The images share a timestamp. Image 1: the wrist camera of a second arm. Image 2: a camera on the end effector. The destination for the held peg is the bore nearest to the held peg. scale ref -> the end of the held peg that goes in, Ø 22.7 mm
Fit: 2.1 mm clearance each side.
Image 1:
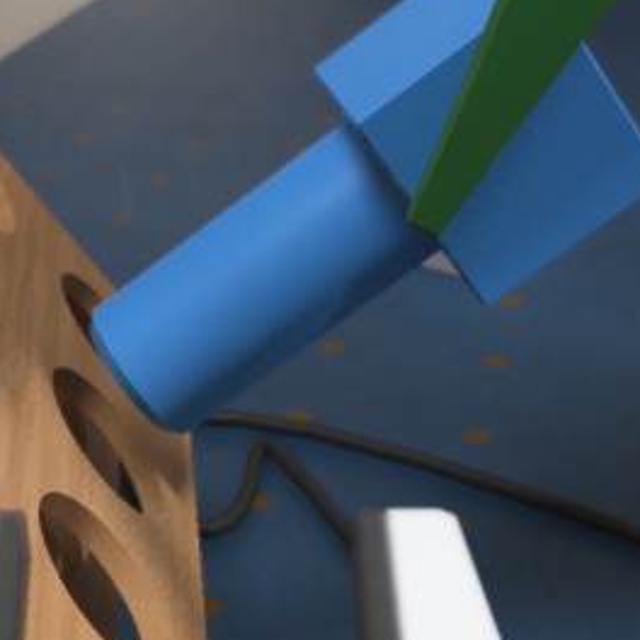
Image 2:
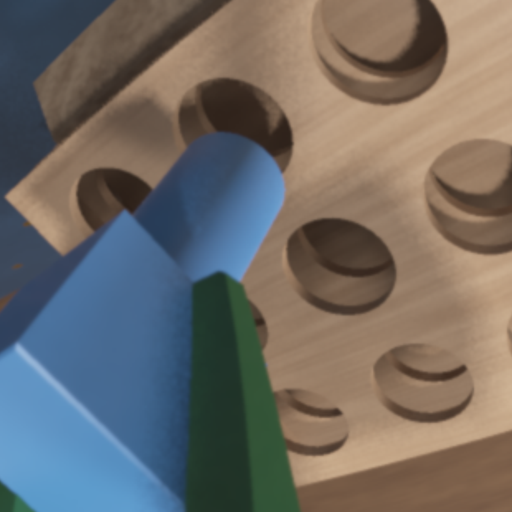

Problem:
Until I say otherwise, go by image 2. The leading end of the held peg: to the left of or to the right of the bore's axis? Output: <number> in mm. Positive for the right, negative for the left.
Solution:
5.0
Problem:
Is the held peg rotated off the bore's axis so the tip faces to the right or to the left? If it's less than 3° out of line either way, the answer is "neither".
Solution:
neither
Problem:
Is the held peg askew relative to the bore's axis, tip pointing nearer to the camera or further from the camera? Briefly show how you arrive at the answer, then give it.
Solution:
If it were straight, the held peg would be seen about 33° from end-on
It's seen about 37° from end-on
Its tail end leans 37 - 33 = 4° further from the camera, so its tip points nearer to the camera
Final answer: Nearer
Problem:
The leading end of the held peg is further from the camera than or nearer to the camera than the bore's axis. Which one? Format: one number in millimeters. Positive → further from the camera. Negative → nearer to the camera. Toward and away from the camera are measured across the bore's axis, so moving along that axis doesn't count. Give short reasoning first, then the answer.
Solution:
Image 2: tip at (234,176), bore at (231,136)
Image 1: tip at (130,378), bore at (109,441)
Let g be the gap along the axis, d the offset away from image 2's camera, and s the offset to the right in image 2
s ≈ 5.0 mm
In image 2 it looks 6.8 mm out along the axis: 0.51 g + 0.86 d - 0.03 s = 6.8
In image 1 it looks 7.8 mm out along the axis: 0.96 g + 0.21 d - 0.19 s = 7.8
Solving: g = 8.4 mm, d = 3.1 mm
Final answer: 3.1
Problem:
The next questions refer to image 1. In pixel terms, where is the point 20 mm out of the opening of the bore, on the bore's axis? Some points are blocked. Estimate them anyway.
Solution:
(216,366)
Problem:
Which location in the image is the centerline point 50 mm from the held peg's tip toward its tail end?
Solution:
(410,173)
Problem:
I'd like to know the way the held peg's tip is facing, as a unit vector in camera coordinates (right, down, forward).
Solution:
[-0.80, 0.58, 0.17]
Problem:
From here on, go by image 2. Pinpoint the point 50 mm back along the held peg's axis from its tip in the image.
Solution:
(129,333)
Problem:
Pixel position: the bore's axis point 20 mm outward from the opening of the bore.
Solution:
(202,179)
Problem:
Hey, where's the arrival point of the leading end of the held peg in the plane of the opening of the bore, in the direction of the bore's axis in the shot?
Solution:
(245,158)
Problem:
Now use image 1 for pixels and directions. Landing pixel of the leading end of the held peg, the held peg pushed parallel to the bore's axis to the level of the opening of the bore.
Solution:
(84,411)
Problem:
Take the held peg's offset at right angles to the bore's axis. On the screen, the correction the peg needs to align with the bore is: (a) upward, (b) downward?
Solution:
(b) downward
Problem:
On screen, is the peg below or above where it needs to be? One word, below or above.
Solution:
above
